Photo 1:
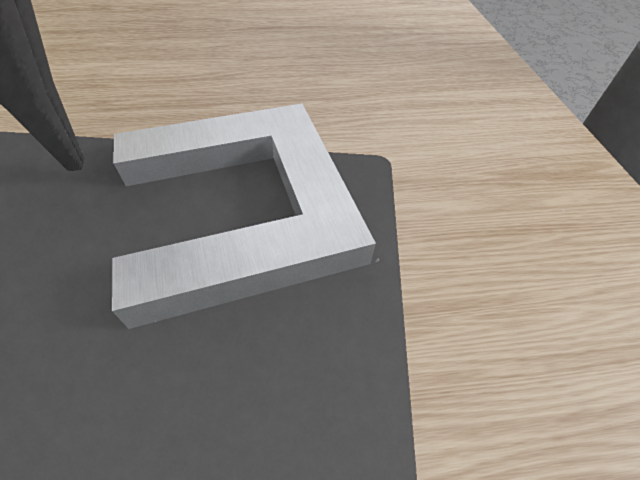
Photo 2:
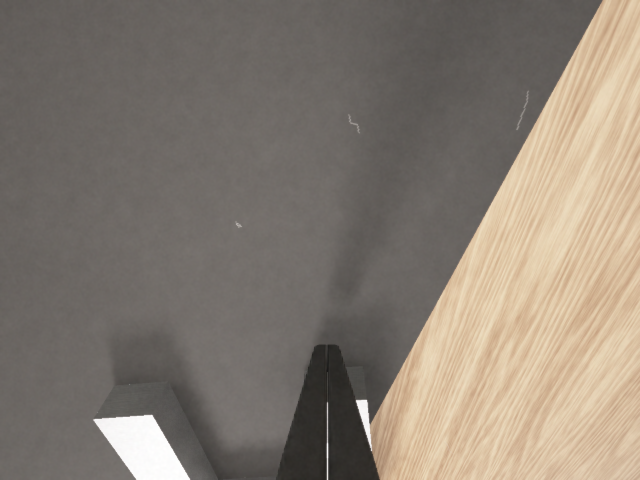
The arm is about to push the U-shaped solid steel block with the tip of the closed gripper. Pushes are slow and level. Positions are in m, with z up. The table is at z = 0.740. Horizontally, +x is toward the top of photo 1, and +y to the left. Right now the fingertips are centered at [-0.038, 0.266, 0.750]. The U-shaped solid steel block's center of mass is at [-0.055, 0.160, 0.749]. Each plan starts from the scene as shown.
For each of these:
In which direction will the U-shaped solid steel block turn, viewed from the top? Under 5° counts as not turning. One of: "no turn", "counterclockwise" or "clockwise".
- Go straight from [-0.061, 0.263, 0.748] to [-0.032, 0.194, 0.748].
no turn
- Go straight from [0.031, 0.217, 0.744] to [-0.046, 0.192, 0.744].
counterclockwise
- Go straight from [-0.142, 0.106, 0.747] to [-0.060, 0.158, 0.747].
no turn
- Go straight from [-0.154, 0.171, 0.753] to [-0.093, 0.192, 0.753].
clockwise
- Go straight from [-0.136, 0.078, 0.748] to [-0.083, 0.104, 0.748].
counterclockwise
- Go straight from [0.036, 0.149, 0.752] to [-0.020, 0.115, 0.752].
clockwise
